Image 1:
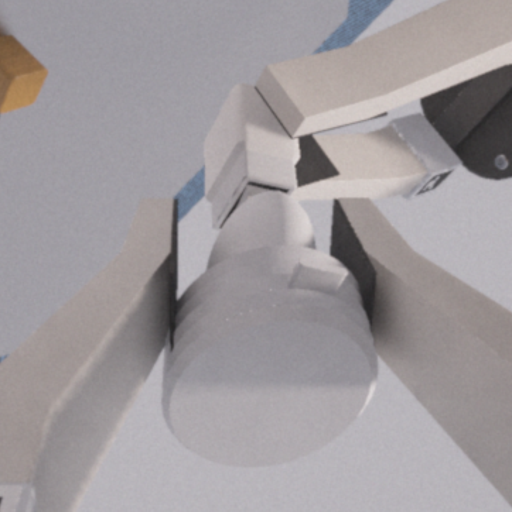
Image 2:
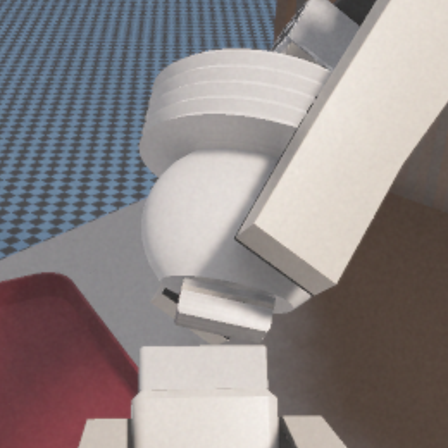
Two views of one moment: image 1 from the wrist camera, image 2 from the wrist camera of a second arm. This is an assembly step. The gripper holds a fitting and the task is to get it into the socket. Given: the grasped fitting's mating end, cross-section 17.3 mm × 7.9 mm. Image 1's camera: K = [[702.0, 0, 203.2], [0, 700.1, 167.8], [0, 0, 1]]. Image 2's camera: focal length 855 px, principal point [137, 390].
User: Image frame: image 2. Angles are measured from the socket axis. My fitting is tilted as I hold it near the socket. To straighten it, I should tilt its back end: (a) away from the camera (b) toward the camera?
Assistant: b
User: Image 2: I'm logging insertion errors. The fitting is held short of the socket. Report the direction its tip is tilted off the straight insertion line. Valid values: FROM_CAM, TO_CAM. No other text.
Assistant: TO_CAM
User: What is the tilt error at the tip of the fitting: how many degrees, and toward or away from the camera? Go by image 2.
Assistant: 6° toward the camera
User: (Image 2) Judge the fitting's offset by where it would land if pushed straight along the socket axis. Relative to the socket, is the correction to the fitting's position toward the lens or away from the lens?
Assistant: Toward the lens
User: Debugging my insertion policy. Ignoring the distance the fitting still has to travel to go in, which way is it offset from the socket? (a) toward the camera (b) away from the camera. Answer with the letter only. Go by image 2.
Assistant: b
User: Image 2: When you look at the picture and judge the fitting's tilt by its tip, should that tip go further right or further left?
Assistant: The tip should go further right.
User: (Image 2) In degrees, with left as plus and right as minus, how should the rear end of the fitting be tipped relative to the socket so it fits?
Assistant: +12°
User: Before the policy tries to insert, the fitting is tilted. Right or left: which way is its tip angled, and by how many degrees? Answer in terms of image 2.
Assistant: Left, 12 degrees
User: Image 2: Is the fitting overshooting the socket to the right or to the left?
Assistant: right
